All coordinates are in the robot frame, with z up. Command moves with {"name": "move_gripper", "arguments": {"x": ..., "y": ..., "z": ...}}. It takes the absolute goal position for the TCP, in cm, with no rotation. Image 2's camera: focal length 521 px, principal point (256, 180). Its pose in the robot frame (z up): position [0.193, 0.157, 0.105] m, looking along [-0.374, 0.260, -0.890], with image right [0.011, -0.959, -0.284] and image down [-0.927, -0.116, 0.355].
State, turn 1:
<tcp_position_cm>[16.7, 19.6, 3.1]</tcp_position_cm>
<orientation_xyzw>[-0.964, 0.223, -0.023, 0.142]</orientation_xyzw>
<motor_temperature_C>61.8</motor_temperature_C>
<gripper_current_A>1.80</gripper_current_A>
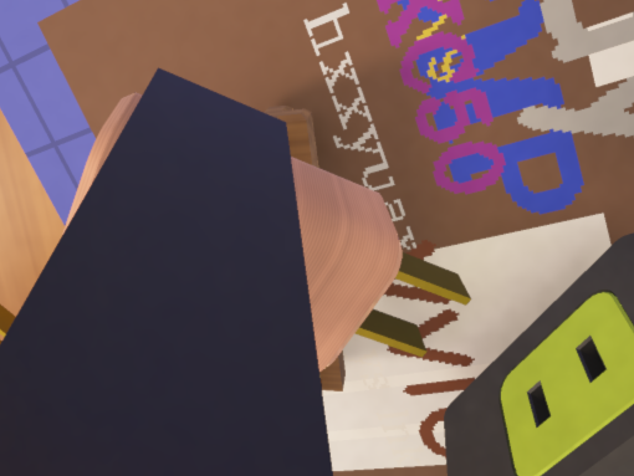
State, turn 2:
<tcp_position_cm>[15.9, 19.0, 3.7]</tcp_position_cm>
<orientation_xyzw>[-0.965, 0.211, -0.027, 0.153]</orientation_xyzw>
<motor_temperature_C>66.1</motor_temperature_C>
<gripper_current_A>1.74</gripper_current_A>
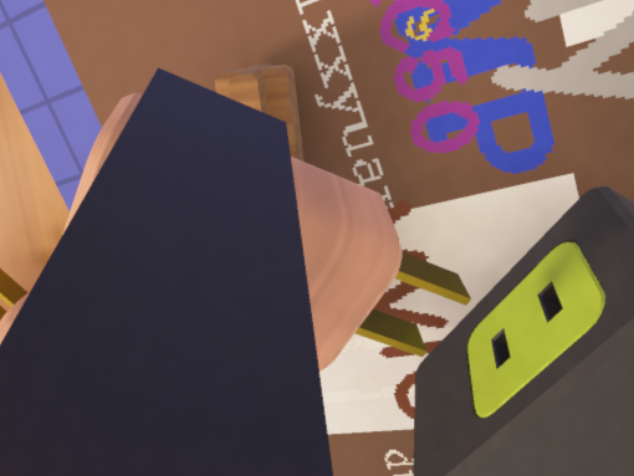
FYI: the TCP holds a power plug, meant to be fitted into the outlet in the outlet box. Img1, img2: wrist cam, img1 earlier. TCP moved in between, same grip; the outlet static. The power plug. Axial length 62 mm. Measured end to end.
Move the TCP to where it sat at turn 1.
{"name": "move_gripper", "arguments": {"x": 16.7, "y": 19.6, "z": 3.1}}
